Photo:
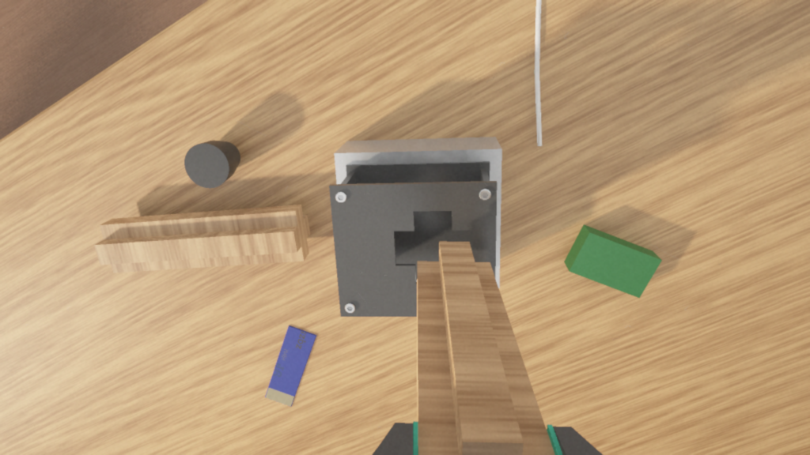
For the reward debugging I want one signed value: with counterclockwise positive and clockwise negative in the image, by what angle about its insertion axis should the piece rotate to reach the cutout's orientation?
3°
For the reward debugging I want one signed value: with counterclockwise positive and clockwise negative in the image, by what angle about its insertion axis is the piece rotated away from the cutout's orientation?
-3°
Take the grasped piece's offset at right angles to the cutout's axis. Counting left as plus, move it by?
9.5 mm
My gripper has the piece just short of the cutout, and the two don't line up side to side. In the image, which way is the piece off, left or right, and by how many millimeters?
Right, 9.5 mm
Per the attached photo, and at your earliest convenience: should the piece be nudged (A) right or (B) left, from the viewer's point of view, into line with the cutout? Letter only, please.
B
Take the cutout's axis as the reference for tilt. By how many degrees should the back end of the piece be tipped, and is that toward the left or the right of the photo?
3°, toward the left.
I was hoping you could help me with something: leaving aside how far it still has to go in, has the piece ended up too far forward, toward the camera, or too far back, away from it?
back
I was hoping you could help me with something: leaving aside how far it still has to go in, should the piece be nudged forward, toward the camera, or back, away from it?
forward
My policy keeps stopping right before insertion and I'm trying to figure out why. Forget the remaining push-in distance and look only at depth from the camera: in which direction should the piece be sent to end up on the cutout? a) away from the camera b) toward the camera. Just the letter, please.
b
